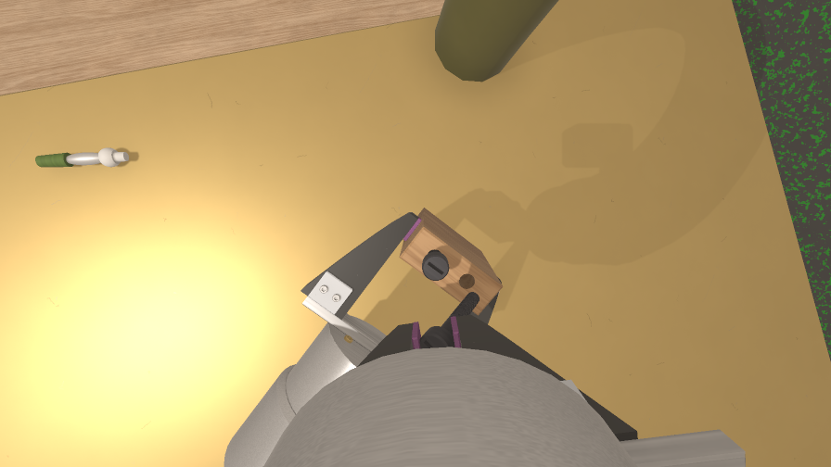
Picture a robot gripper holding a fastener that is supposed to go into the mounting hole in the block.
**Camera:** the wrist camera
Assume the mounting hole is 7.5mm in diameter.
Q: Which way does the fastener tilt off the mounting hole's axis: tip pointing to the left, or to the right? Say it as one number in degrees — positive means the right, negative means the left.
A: 24
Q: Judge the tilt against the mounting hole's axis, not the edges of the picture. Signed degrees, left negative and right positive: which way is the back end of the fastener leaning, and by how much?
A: -24°
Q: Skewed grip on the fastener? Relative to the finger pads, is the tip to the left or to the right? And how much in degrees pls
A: 25° right
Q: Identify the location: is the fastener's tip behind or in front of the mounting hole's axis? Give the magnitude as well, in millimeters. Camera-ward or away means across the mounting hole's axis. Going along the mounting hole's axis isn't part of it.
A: 4.2 mm behind
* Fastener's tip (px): (473, 297)
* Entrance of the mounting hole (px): (466, 281)
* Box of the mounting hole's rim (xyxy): [459, 273, 474, 288]
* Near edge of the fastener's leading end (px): (471, 291)
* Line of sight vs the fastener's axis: 30°
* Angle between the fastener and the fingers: 25°
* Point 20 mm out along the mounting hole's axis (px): (472, 297)
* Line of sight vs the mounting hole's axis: 20°
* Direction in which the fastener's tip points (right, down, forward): [0.44, -0.24, 0.86]
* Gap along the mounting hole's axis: 11.0 mm
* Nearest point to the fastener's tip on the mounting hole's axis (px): (469, 289)
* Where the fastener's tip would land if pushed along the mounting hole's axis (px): (470, 289)
